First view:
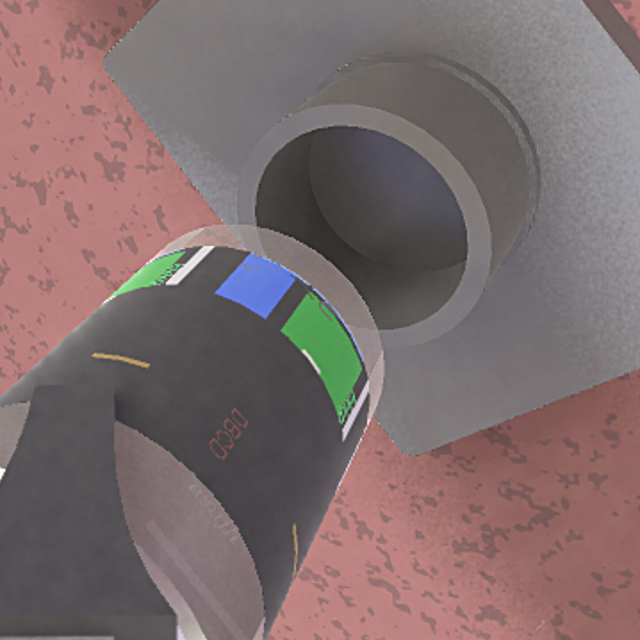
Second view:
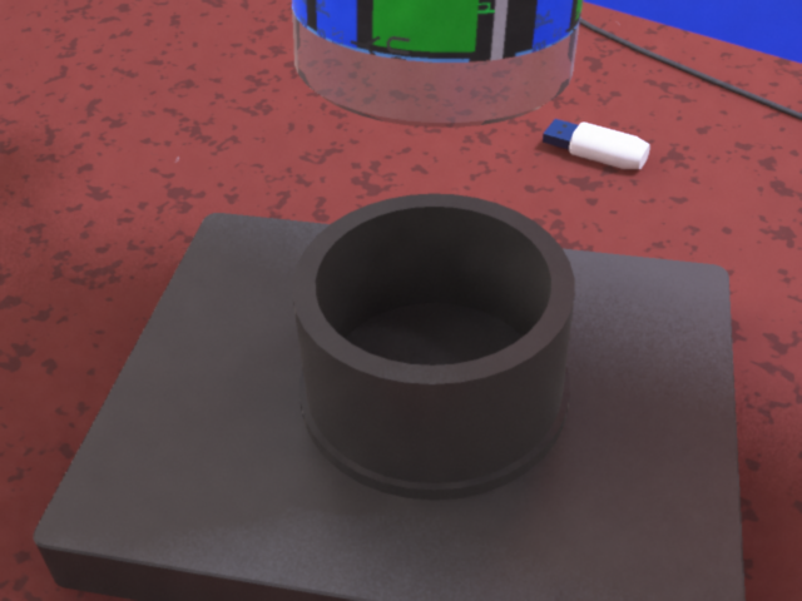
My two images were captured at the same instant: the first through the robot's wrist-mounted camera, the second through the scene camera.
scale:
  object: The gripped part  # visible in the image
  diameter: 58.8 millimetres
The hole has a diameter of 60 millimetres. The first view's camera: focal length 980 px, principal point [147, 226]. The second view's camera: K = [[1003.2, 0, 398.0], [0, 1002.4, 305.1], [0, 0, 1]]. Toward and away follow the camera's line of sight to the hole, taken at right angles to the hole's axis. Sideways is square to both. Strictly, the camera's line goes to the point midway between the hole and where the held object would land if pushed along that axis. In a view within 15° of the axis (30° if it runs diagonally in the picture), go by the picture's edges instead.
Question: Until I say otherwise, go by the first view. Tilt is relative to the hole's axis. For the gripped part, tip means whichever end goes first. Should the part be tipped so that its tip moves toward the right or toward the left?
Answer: Its tip should move toward the right.

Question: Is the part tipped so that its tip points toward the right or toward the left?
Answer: Its tip points toward the left.

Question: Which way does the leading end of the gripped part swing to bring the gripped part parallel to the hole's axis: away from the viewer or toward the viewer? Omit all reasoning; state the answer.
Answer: Toward

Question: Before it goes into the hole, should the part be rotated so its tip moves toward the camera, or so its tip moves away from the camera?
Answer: It should be rotated so its tip moves toward the camera.
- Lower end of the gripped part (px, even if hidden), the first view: [254, 343]
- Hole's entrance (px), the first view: [355, 231]
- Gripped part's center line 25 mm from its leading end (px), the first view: [211, 401]
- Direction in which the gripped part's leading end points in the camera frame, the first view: [0.44, -0.37, 0.82]
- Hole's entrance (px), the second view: [432, 279]
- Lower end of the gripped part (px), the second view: [432, 69]
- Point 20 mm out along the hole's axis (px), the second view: [432, 217]
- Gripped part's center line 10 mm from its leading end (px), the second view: [435, 23]
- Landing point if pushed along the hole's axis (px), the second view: [434, 278]
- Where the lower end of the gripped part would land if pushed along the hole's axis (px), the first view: [357, 232]

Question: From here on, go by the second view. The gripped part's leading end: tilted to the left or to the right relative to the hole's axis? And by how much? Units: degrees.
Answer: 3 degrees left

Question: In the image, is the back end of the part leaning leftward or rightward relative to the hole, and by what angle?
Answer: Rightward, 3°
